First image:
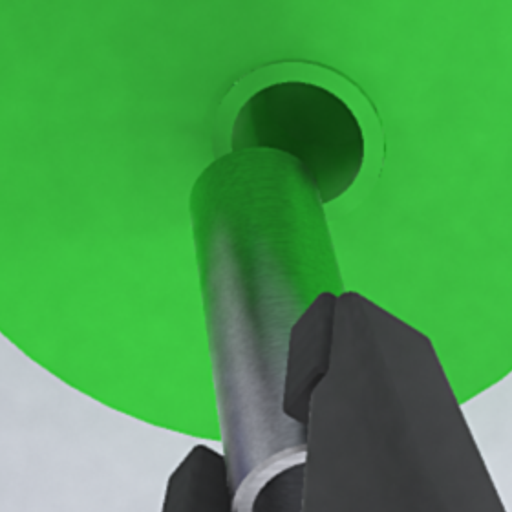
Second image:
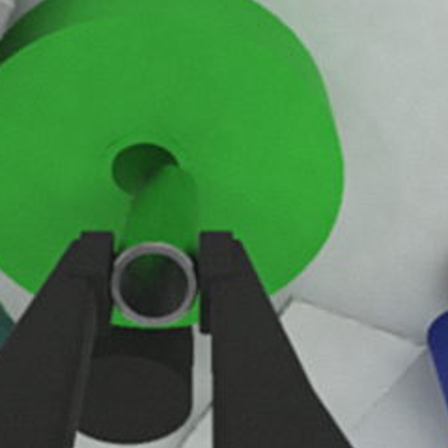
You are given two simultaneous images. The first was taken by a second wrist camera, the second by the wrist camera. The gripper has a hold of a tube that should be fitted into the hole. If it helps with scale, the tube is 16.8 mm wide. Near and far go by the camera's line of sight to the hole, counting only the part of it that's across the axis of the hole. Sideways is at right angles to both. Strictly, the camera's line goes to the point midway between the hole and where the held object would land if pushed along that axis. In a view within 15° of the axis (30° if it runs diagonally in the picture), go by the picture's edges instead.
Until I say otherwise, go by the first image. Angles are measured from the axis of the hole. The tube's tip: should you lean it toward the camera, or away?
away
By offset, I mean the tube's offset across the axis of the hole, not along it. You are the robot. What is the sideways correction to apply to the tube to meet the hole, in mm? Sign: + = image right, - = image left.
+1.8 mm
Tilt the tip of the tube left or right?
Right
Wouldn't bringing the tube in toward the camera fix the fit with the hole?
Yes
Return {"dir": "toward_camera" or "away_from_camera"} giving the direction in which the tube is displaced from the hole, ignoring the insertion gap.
{"dir": "away_from_camera"}
